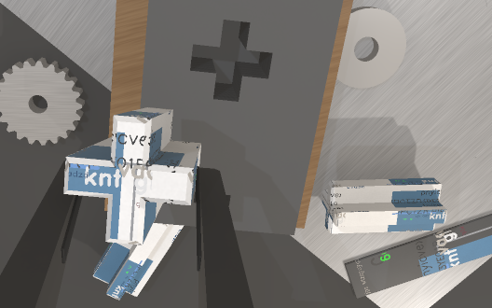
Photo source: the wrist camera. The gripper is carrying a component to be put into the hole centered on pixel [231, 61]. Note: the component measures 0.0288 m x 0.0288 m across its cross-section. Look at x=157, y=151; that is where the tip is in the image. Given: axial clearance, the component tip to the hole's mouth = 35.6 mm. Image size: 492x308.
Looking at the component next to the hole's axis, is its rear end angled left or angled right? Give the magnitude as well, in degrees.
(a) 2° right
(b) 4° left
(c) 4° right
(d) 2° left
b
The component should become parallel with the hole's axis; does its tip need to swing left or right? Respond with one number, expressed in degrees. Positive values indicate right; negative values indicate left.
-4
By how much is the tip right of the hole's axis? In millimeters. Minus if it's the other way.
-27
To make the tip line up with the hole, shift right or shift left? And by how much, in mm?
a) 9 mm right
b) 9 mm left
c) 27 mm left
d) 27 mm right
d
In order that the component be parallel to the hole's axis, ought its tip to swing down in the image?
No
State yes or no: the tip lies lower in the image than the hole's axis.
Yes
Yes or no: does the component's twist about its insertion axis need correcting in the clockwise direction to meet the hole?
Yes
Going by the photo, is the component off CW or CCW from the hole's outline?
It's off 2° CCW.
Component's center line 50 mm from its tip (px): x=134, y=174
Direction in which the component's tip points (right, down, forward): [0.05, -0.13, 0.99]
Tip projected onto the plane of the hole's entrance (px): x=160, y=119
